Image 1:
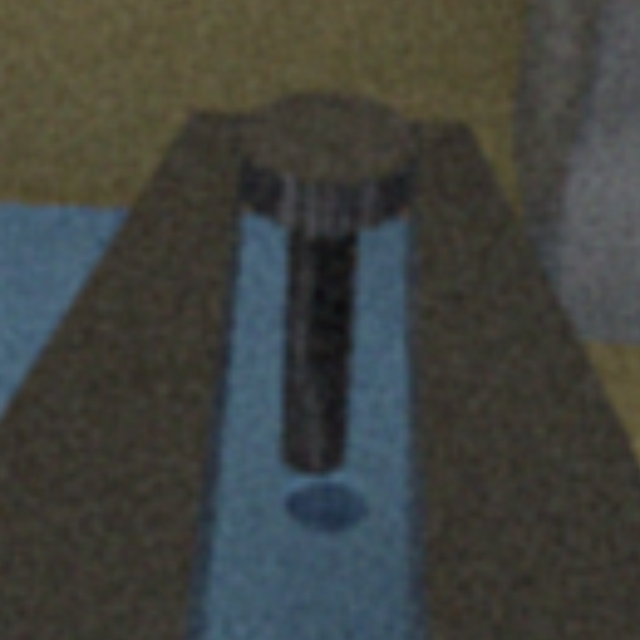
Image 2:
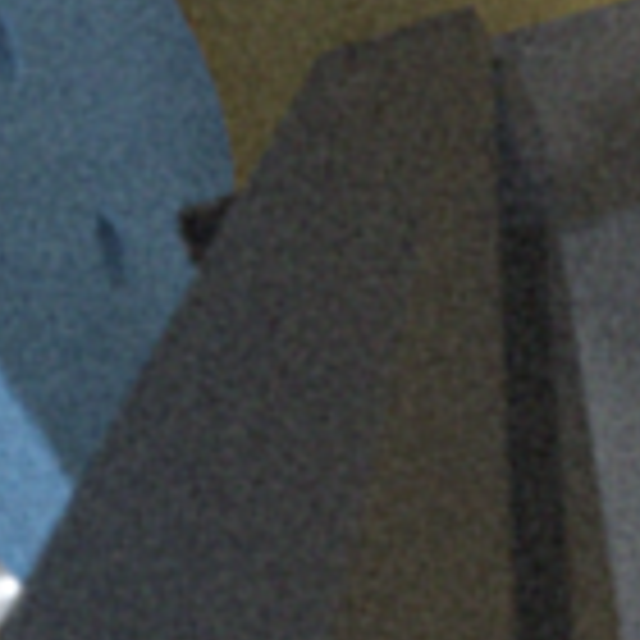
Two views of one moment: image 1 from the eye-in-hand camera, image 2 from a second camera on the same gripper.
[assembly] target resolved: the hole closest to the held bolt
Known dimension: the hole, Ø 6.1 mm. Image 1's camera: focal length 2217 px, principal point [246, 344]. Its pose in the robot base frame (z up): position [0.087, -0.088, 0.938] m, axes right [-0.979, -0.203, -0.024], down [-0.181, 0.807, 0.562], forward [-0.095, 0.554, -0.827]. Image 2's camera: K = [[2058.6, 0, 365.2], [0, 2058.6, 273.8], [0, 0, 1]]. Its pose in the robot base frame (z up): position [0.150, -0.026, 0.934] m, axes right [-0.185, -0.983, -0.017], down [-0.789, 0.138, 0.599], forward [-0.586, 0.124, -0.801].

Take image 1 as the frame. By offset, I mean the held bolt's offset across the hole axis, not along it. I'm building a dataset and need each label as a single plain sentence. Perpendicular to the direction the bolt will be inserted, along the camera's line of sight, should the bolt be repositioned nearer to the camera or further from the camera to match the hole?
It should be repositioned further from the camera.

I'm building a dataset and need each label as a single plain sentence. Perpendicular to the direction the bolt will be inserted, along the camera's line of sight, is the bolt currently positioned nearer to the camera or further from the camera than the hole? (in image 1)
It is positioned nearer to the camera.

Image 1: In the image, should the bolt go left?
No

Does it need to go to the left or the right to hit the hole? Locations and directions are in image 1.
right

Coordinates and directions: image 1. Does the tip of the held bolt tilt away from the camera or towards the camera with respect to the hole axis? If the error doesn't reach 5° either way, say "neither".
neither

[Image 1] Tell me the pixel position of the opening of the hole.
[326, 500]

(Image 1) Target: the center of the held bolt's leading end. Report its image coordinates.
[312, 458]

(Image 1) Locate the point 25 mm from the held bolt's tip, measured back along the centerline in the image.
[327, 155]

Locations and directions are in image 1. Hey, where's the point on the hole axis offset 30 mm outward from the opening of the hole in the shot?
[349, 146]

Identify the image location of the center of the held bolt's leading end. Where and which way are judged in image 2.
[188, 238]

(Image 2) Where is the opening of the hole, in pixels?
[116, 246]

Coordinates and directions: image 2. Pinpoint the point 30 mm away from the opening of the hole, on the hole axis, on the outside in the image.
[490, 132]

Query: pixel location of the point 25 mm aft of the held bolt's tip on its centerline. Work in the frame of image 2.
[512, 143]

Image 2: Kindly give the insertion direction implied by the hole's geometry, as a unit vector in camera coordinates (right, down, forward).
[-0.94, 0.27, 0.22]

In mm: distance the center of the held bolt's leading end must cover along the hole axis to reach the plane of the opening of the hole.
7.0 mm

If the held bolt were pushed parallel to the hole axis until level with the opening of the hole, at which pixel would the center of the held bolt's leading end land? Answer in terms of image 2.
[102, 264]

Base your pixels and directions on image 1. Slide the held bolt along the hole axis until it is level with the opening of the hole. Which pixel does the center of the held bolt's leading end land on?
[308, 534]

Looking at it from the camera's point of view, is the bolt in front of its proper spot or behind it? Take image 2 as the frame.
front
